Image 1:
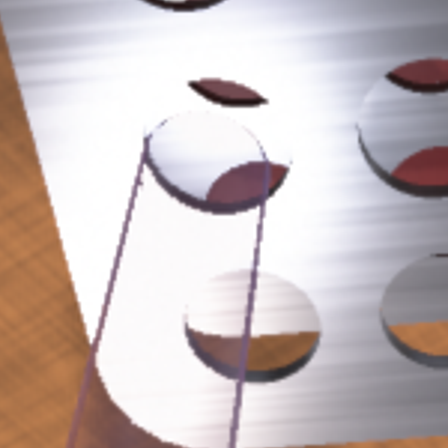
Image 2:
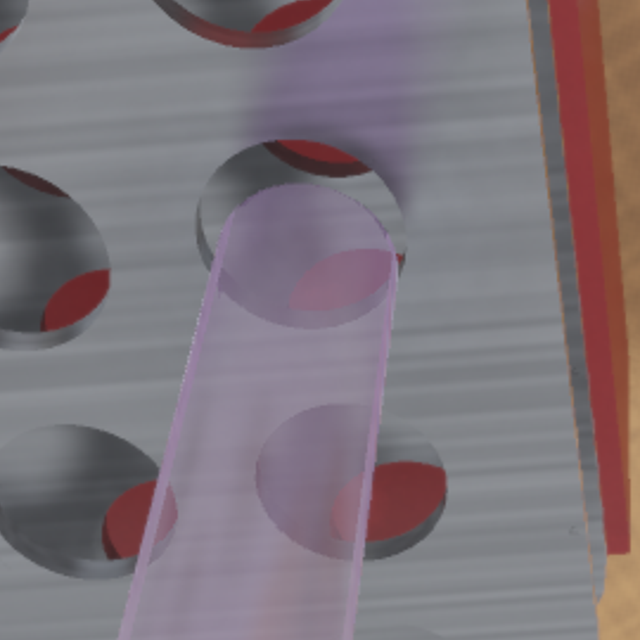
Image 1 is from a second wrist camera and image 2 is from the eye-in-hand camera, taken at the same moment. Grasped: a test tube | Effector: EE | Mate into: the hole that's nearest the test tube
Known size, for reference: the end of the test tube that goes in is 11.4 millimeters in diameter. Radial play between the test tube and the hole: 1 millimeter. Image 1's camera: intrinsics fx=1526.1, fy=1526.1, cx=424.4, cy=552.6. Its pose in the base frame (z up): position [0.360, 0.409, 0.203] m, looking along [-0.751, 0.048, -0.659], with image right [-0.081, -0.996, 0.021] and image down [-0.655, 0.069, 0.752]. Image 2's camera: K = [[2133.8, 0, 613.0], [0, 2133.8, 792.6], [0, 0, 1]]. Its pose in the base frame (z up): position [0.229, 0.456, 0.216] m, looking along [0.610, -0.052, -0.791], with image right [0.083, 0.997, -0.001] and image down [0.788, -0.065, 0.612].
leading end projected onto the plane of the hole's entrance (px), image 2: (313, 236)
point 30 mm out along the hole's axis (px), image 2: (246, 517)
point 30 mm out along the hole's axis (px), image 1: (182, 344)
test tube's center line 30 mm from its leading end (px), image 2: (255, 545)
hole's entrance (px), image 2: (301, 237)
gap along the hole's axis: 3 mm
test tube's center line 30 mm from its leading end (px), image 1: (167, 368)

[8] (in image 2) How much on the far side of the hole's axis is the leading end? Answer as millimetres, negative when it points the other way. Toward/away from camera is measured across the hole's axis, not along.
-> 0

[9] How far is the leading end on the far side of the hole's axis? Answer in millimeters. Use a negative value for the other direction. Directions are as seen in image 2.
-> 0
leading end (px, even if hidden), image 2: (309, 259)
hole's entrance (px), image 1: (217, 148)
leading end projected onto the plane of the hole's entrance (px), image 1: (209, 149)

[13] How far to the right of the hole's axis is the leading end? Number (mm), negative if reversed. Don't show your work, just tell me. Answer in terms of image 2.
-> +1

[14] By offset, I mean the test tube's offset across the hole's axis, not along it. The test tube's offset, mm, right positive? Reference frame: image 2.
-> 1 mm

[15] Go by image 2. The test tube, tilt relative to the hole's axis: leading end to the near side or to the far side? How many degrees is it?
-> 0°
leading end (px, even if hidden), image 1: (206, 164)
